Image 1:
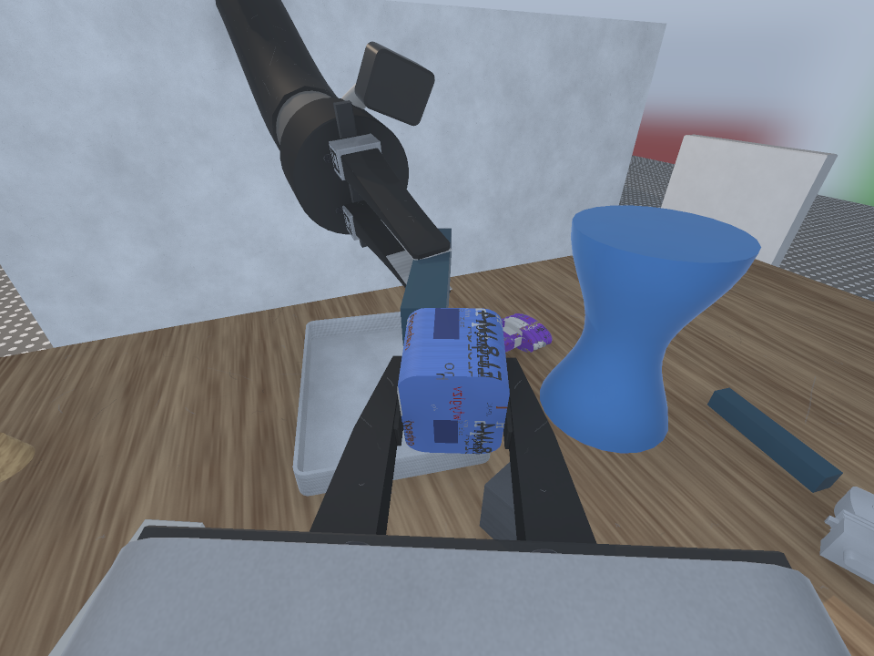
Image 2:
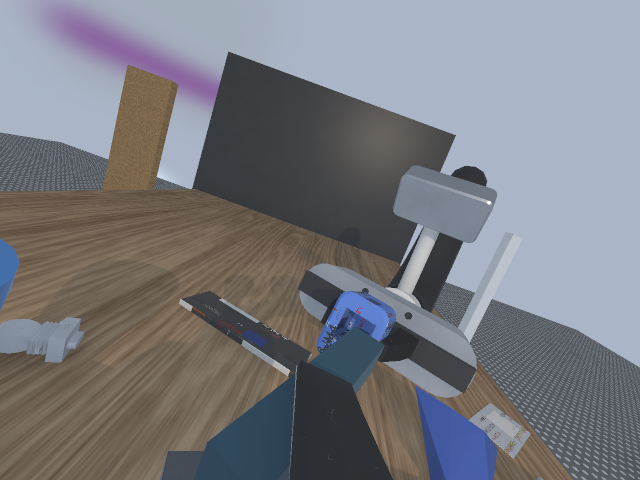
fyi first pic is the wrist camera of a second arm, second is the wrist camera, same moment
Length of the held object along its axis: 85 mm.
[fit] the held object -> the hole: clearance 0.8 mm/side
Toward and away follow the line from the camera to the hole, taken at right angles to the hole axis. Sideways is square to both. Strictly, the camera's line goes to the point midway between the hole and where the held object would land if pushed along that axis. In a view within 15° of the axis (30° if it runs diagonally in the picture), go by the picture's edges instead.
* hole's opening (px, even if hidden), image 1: (451, 345)
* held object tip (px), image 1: (423, 328)
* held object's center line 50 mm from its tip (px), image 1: (432, 269)
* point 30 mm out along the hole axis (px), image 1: (453, 287)
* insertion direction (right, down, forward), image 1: [-0.05, 0.70, -0.72]
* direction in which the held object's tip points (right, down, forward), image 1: [-0.05, 0.53, -0.84]
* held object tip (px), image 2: (363, 349)
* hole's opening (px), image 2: (352, 331)
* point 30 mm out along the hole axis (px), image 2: (332, 340)
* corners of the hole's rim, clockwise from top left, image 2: (346, 307), (375, 325), (359, 356), (331, 337)
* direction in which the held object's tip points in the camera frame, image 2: [0.47, -0.02, 0.88]
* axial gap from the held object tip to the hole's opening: 0.0097 m
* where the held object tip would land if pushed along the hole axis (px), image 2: (368, 346)
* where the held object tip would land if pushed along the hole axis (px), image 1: (421, 348)
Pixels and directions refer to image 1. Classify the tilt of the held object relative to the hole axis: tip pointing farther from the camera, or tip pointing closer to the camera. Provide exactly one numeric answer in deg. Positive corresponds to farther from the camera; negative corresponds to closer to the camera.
-12
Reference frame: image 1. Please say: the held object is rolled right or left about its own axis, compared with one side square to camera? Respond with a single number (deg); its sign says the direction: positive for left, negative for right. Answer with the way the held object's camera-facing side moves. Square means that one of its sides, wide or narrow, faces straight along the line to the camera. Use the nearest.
9
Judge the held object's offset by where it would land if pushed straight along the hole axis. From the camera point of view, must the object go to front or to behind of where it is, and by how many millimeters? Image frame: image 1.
To front, 2.6 mm
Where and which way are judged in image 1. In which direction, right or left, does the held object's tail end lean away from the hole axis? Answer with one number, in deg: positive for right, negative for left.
1
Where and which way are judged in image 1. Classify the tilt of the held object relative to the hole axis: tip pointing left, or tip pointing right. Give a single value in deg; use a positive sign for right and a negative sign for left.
-1
